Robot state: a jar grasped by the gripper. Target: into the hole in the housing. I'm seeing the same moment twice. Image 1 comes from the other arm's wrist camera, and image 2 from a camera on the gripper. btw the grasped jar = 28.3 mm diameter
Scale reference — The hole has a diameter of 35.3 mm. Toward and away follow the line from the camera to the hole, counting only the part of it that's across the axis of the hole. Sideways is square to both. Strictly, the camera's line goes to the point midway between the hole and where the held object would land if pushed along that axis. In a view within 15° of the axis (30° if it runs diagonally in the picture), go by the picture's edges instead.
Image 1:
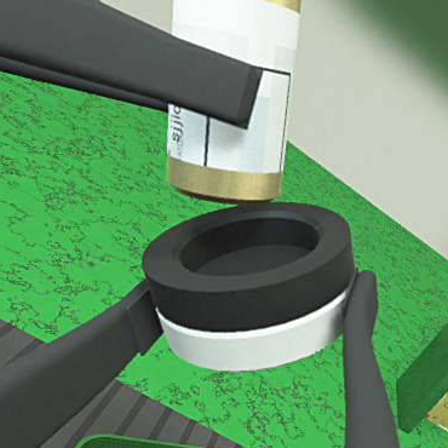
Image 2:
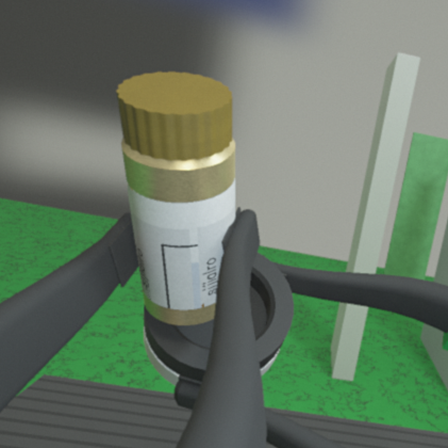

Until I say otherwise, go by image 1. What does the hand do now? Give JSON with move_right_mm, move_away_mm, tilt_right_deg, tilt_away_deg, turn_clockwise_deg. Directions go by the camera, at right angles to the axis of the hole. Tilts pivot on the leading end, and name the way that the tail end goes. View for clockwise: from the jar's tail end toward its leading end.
{"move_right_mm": 3.7, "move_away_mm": -11.6, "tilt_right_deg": -16, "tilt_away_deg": -7, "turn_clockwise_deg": 0}
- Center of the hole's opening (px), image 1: (250, 239)
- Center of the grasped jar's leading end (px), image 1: (224, 193)
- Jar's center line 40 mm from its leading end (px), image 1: (237, 32)
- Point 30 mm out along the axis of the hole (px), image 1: (224, 123)
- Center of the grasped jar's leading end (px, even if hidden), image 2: (190, 297)
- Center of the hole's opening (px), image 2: (222, 301)
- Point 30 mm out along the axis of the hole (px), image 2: (234, 254)
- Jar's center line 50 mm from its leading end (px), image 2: (181, 165)
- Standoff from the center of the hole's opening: 9.3 mm
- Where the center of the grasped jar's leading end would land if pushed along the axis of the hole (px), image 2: (188, 310)
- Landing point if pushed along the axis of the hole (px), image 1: (232, 225)
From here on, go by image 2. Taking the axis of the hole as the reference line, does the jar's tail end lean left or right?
Left
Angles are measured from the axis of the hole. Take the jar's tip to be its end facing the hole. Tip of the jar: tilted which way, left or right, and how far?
9.6° to the right
